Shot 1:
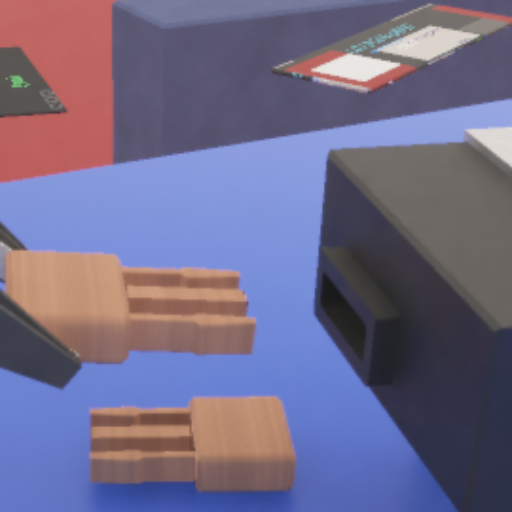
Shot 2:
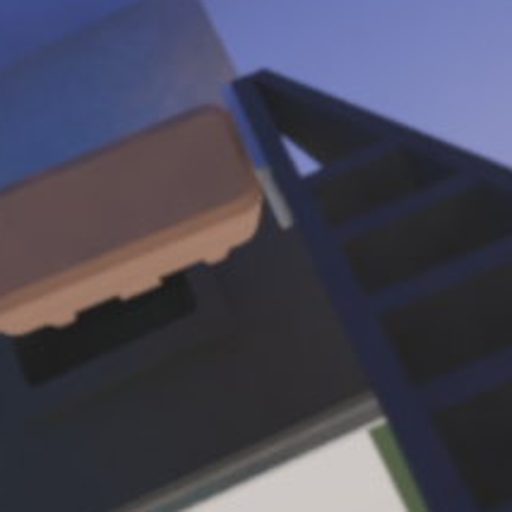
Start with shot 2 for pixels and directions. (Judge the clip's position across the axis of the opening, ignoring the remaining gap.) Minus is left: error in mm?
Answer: 6 mm
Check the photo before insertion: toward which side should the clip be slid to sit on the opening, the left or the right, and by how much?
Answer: The left, 6 mm
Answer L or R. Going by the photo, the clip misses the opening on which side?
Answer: R
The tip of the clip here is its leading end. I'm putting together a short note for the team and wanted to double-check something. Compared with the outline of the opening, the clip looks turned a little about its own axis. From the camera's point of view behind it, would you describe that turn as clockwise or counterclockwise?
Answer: Clockwise
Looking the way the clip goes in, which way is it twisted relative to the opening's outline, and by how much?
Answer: Clockwise, 2°
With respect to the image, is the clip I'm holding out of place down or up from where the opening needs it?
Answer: up
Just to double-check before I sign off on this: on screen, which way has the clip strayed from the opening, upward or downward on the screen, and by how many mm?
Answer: Upward, 4 mm
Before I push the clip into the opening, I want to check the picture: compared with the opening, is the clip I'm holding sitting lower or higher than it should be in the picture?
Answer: higher
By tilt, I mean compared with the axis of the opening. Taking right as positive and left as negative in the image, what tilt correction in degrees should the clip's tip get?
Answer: 7°
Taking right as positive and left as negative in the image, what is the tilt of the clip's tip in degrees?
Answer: -7°
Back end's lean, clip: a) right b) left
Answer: a
